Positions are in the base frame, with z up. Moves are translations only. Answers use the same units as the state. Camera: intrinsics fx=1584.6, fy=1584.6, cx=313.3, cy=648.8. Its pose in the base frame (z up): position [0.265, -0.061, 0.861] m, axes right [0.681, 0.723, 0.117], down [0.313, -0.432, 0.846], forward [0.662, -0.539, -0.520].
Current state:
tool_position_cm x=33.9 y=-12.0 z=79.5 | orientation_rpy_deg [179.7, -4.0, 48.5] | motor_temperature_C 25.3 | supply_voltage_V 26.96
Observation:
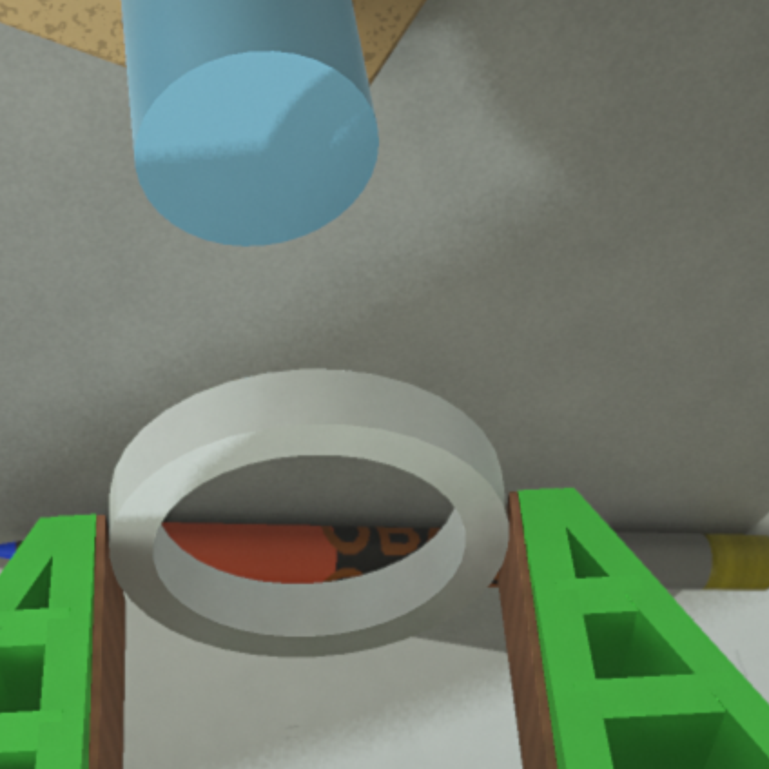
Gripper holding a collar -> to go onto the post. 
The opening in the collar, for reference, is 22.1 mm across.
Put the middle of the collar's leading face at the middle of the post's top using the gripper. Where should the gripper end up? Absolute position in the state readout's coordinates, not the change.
x=33.8 y=-11.9 z=76.0
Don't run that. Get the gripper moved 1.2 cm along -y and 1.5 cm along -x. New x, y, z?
x=32.4 y=-13.2 z=79.5
